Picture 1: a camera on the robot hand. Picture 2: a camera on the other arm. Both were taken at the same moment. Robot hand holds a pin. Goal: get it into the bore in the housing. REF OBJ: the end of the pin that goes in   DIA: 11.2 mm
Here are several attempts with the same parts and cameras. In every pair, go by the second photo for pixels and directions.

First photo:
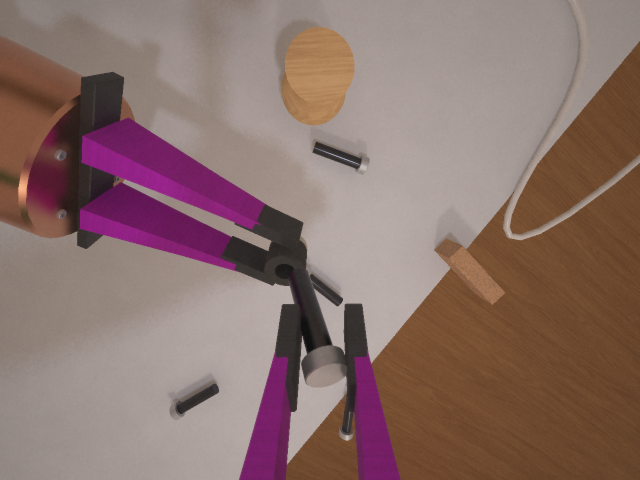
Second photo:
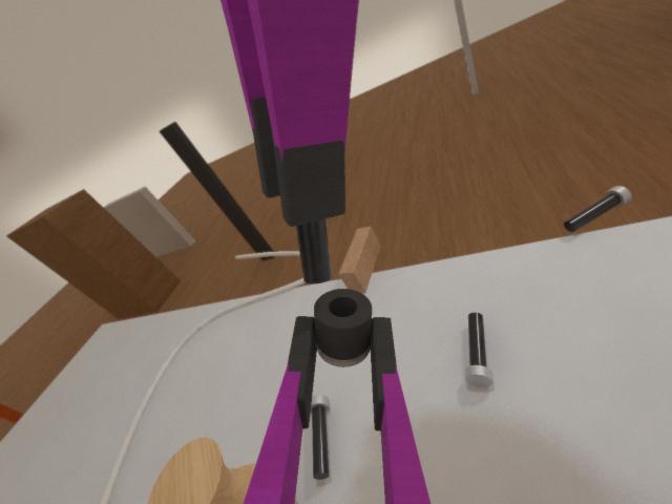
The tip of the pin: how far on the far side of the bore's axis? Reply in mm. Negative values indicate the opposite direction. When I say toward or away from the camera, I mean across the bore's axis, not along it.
5.5

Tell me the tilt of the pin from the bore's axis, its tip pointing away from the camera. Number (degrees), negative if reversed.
-16

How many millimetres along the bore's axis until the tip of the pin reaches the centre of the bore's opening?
10.6 mm

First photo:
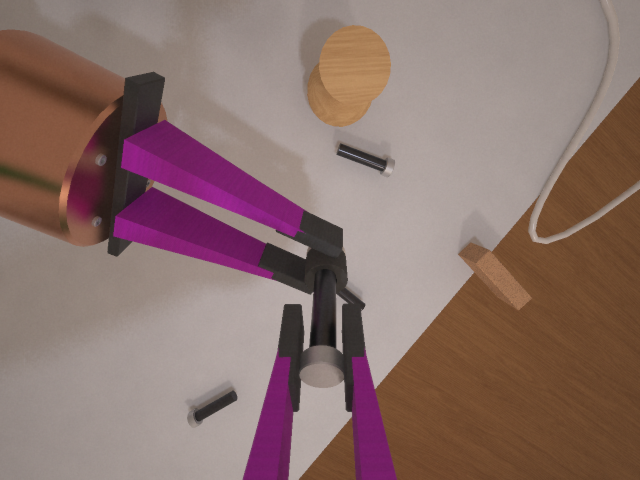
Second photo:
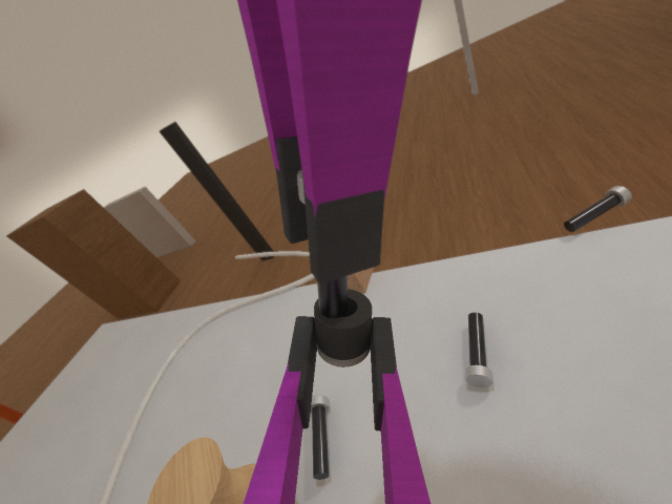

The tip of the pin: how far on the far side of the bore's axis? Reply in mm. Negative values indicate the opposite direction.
-2.1

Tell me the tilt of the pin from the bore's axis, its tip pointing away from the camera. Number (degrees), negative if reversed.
2

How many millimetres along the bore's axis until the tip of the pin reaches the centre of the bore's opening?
1.5 mm

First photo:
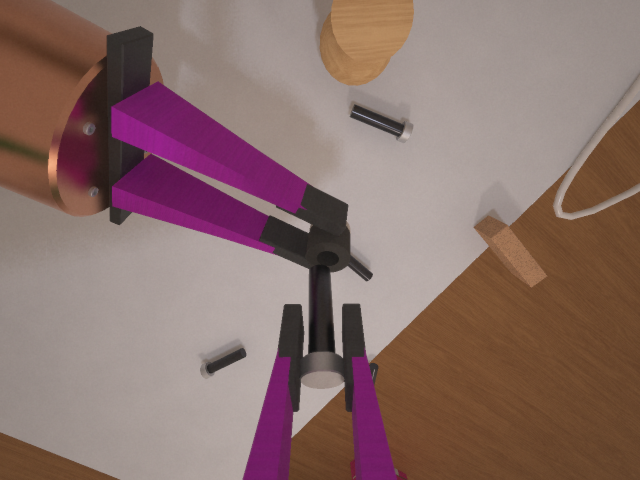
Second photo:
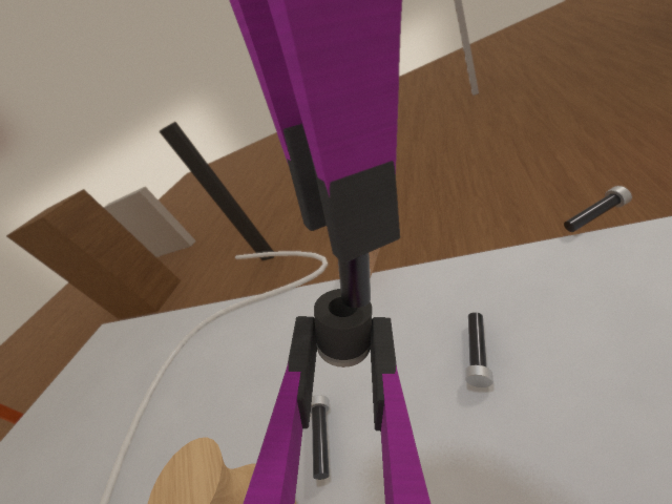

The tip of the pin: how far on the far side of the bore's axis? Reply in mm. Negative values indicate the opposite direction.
-1.7

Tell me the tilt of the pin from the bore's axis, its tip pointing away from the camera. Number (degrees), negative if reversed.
-5

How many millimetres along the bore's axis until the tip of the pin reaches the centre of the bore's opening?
5.9 mm

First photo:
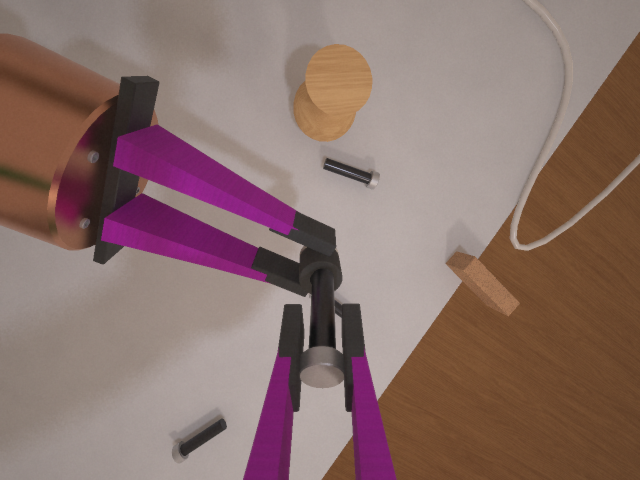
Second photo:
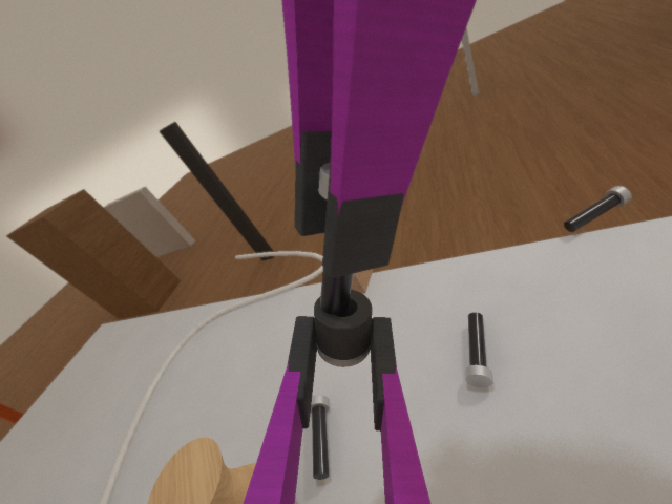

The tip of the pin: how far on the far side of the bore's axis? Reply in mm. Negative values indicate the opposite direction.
-0.3

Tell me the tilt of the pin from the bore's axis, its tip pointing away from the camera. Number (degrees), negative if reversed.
1

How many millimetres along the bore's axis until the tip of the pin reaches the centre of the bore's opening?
1.4 mm

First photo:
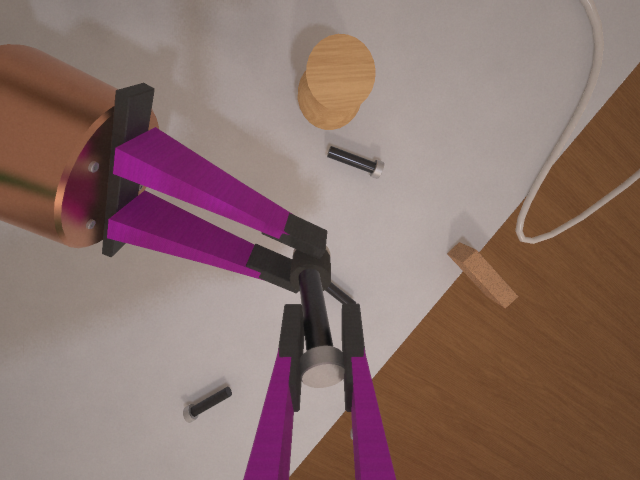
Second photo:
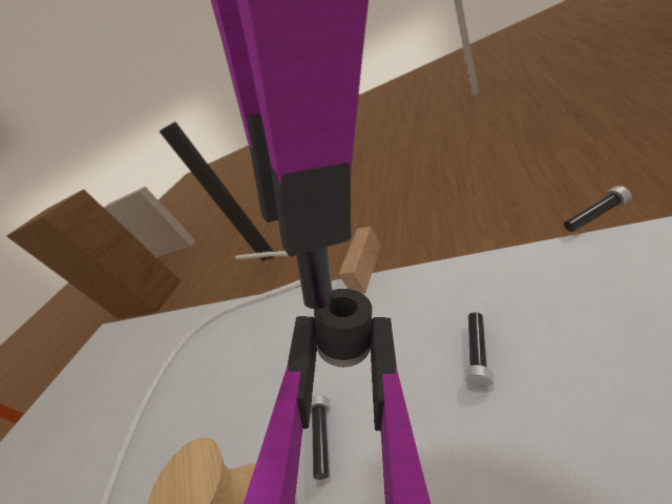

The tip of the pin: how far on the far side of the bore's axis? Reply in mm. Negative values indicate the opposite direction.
-3.8

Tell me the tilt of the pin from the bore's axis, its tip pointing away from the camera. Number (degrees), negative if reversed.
-8

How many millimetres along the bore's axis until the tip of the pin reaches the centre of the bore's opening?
7.4 mm

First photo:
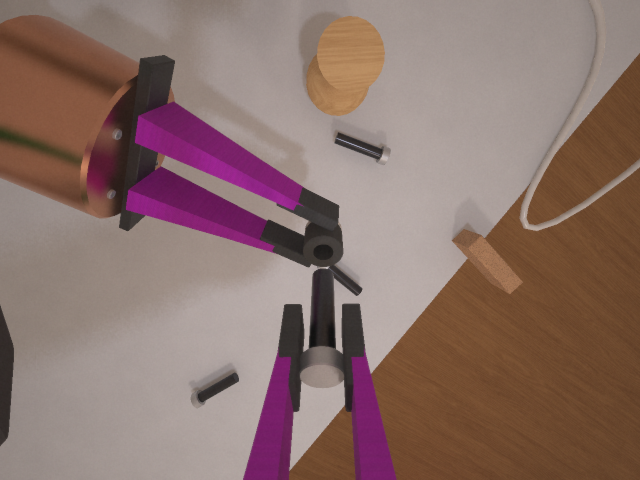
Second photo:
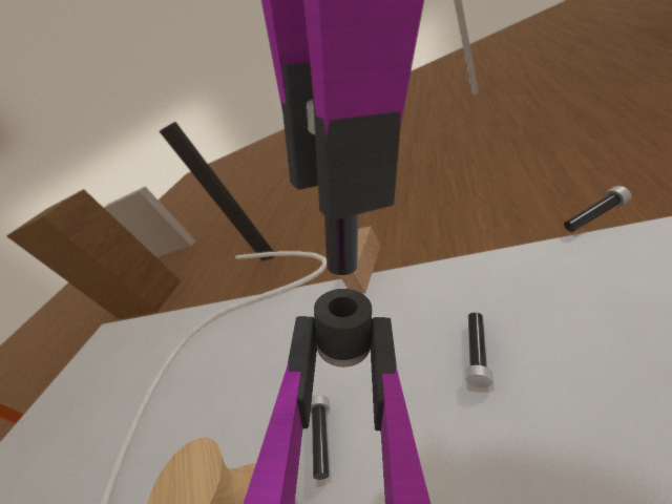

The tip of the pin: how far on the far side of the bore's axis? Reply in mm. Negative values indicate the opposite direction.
0.0

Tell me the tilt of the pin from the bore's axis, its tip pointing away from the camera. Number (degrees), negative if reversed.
0

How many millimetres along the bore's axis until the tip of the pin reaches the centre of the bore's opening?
19.9 mm
